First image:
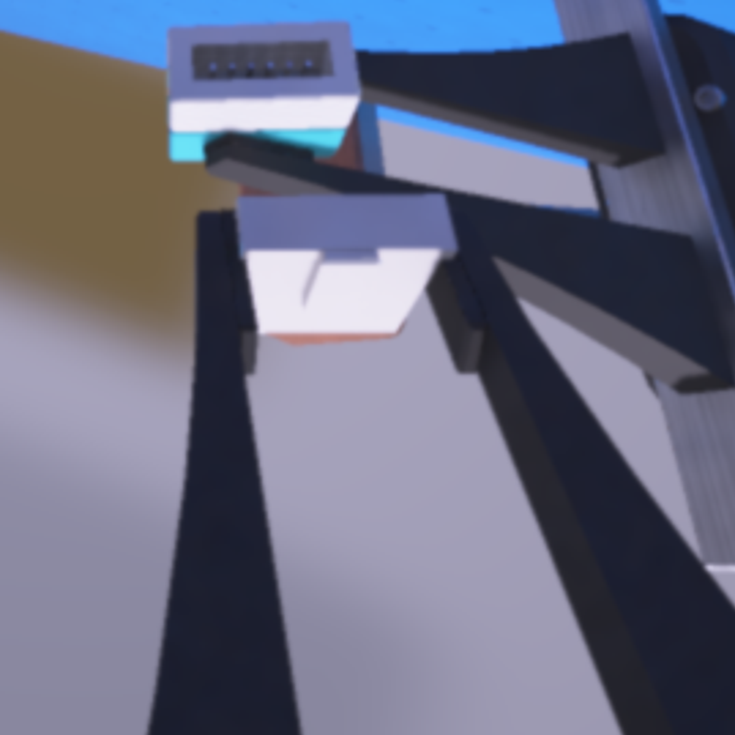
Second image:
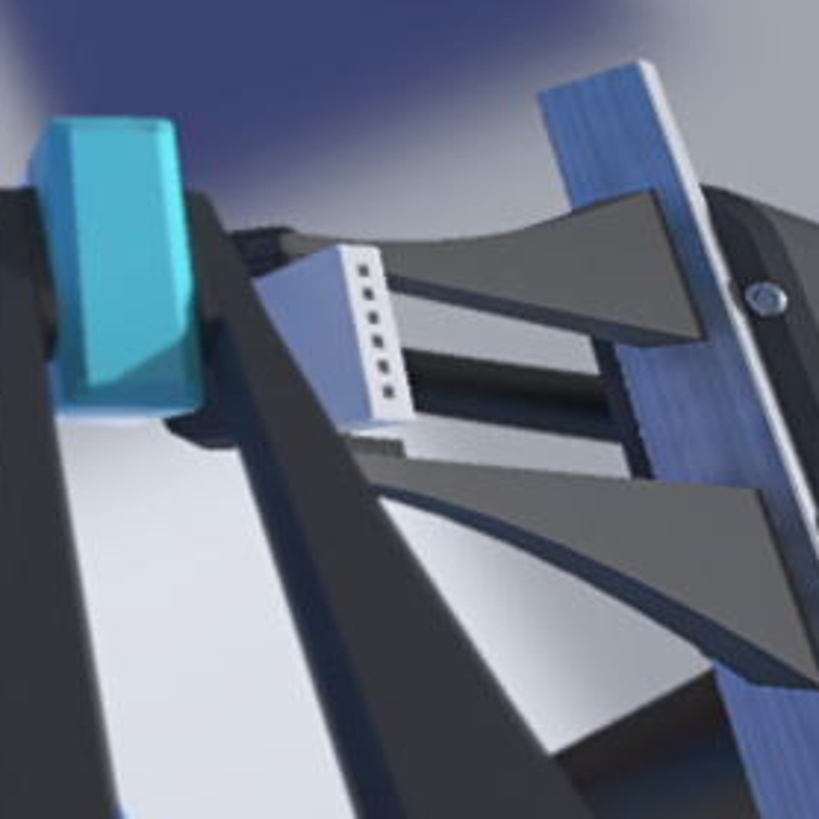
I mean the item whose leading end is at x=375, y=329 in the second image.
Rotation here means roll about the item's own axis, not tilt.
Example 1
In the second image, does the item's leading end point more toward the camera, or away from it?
toward
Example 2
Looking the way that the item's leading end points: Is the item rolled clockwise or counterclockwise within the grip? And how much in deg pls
0°
